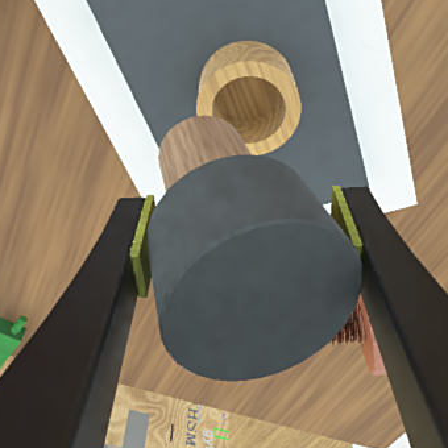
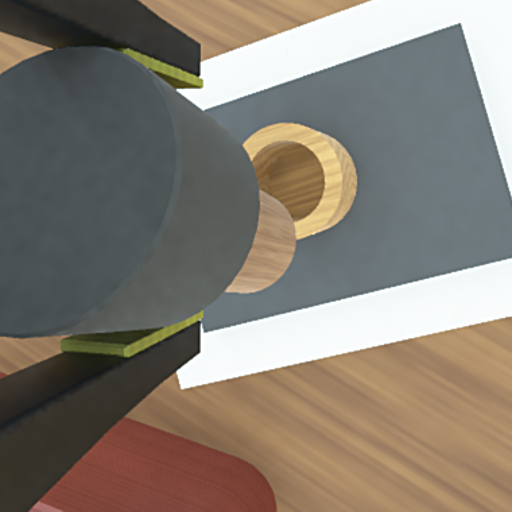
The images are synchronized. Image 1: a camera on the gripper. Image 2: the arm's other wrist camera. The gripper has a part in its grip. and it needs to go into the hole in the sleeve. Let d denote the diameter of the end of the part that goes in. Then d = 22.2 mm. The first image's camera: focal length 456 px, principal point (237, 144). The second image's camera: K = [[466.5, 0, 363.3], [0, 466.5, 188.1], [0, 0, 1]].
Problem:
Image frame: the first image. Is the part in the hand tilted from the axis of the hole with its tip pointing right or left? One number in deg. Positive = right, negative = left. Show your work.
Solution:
Tip at (199, 151)
50 mm back along its center line: (257, 286)
If it were straight, that would be at (183, 302)
The difference has a component of 73.8 px right
At about 5.98 px/mm, that's 73.8 / 5.98 = 12.3 mm
Its rear end leans asin(12.3 / 50) = 14° that way, so its tip points left
So: -14
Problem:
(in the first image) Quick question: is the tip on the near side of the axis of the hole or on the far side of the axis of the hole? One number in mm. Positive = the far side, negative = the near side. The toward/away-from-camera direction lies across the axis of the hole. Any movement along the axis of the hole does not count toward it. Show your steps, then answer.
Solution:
The first image: tip at (199, 151), hole at (248, 111)
The second image: tip at (252, 242), hole at (285, 181)
Let g be the gap along the axis, d the offset away from the first image's camera, and s the offset to the right in the first image
s ≈ -13.6 mm
In the first image it looks 9.3 mm out along the axis: 0.43 g + 0.9 d + 0.1 s = 9.3
In the second image it looks 7.2 mm out along the axis: 0.34 g - 0.94 d - 0.06 s = 7.2
Solving: g = 22.2 mm, d = 1.2 mm
So: 1.2
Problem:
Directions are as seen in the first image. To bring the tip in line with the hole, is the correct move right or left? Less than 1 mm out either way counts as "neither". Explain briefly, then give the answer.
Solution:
Tip at (199, 151), hole at (248, 111)
Gap along the axis ≈ 22.3 mm
Pushed straight in, it lands at (203, 114)
Its miss has a component of 44.8 px left
Scale that way ≈ 3.29 px/mm
Offset = 44.8 / 3.29 = 13.6 mm
So: right
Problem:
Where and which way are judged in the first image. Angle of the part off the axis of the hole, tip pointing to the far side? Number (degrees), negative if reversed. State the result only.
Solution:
2
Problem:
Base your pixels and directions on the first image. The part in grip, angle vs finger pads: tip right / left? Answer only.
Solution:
left
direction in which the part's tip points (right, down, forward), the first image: [-0.26, -0.44, 0.86]
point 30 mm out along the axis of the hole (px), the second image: (234, 181)
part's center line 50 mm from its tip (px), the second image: (77, 190)
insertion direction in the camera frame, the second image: [0.18, -0.01, 0.98]
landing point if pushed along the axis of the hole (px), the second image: (286, 232)
